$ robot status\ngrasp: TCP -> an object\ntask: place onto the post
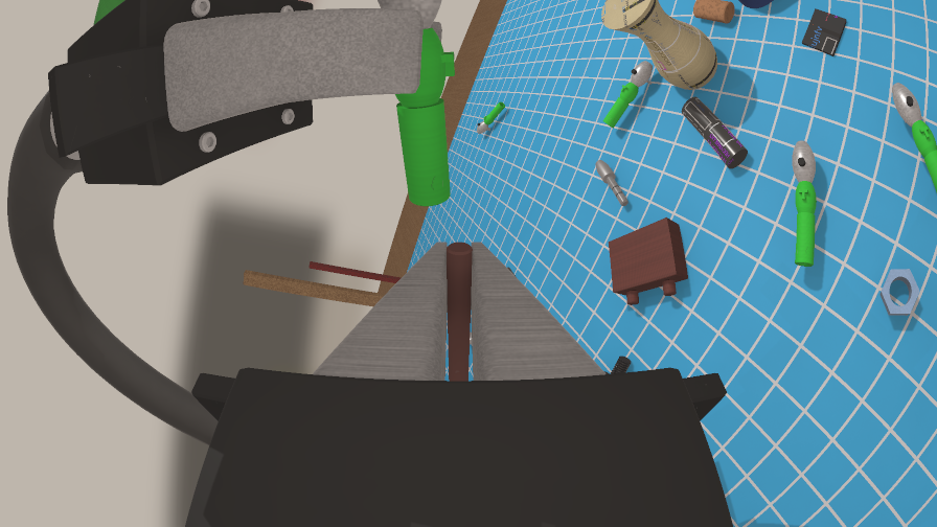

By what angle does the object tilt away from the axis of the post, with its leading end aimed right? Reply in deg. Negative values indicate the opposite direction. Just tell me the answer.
+3
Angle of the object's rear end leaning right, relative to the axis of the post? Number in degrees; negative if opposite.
-3
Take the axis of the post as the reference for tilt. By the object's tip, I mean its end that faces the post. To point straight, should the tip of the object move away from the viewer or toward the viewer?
toward
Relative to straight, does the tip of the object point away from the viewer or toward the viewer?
away
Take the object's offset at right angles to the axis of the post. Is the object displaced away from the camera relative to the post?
Yes
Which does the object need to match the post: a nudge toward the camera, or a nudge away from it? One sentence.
It needs a nudge toward the camera.
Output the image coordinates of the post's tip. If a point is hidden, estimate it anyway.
(459, 246)
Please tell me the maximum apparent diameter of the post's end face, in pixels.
22
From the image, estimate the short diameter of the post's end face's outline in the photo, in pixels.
10
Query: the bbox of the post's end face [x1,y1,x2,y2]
[448, 242, 470, 252]
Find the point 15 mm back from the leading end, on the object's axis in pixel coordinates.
(423, 141)
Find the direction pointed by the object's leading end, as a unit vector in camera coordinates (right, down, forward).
[0.05, 0.74, 0.67]
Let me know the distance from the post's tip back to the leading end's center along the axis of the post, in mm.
10.2
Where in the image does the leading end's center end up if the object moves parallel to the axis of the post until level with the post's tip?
(431, 232)
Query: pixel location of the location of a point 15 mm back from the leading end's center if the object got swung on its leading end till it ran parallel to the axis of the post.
(428, 138)
